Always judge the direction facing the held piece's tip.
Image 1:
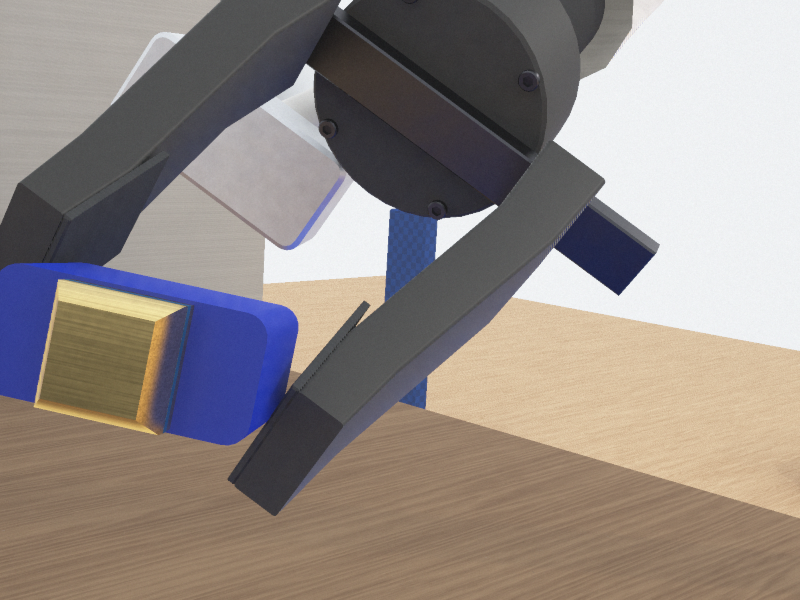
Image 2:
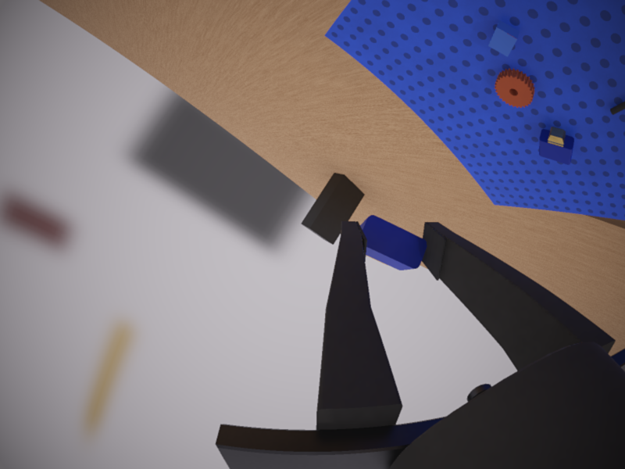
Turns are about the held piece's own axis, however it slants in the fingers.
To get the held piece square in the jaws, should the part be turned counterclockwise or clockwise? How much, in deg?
Clockwise, 24.8°
